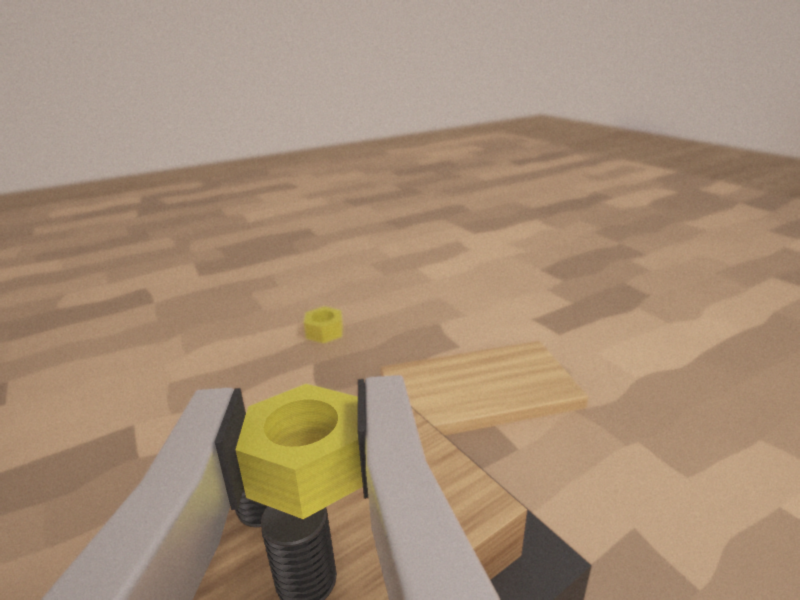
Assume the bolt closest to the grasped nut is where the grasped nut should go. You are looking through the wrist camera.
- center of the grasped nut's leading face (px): (308, 468)
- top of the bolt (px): (293, 514)
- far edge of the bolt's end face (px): (290, 491)
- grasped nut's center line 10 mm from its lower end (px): (303, 434)
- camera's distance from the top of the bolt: 13.4 cm
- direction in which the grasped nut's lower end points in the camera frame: [0.04, 0.90, 0.42]
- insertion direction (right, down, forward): [0.03, 0.88, 0.48]
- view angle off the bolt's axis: 41°
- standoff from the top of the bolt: 11.2 mm
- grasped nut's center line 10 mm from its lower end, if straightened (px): (302, 436)
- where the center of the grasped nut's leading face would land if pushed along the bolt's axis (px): (313, 501)
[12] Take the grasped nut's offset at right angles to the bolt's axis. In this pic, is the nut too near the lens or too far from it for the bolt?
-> Too far
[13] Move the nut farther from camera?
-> No
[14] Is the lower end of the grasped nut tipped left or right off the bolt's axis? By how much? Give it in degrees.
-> left, 1°
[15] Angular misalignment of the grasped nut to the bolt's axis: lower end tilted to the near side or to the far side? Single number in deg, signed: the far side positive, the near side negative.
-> -3
